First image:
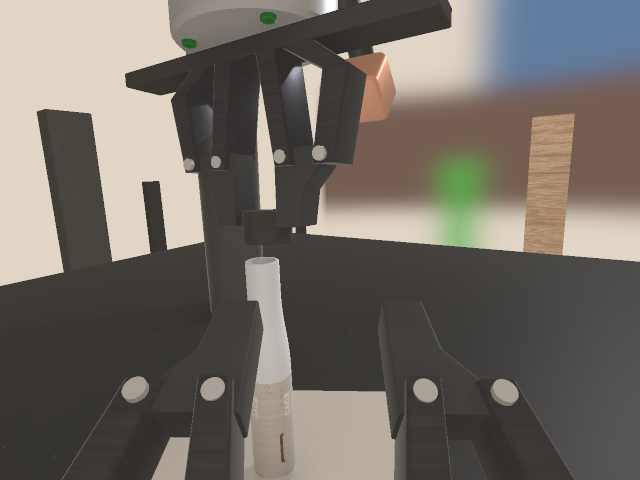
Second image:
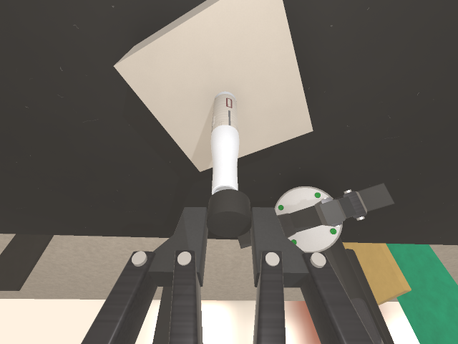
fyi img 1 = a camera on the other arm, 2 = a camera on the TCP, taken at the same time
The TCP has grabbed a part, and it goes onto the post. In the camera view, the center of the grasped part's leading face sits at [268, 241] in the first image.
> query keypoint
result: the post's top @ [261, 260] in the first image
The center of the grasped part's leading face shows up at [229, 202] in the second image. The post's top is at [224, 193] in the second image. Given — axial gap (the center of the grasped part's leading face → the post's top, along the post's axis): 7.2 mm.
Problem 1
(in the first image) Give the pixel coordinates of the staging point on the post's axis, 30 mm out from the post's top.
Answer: [256, 182]

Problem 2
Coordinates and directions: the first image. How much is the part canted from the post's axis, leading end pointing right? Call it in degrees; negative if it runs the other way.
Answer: -1

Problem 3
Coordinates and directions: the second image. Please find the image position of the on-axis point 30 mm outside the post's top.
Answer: [224, 253]

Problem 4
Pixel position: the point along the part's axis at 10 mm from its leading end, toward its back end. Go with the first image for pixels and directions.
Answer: [267, 215]

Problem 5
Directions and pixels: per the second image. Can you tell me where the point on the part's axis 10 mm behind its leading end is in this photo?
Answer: [229, 221]

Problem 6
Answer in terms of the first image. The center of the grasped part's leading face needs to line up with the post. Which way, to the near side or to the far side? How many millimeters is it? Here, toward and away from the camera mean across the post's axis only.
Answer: 0 mm

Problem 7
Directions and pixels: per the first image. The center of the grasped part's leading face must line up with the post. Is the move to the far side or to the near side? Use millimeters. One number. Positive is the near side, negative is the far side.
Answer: 0

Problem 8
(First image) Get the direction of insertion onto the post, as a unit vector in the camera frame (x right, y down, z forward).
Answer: [0.03, 0.98, 0.19]

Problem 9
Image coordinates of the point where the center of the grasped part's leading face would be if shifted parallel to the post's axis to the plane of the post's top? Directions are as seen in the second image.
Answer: [229, 190]

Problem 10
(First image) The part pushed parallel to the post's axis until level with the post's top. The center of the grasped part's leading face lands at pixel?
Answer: [269, 259]

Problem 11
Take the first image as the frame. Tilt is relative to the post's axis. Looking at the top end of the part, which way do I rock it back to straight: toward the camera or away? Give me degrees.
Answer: Toward the camera, 3°

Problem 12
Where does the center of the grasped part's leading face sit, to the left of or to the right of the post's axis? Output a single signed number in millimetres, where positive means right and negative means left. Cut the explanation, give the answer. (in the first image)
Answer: 3

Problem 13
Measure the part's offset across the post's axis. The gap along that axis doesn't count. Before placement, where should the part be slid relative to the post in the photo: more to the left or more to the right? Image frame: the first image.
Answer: It should be slid more to the left.
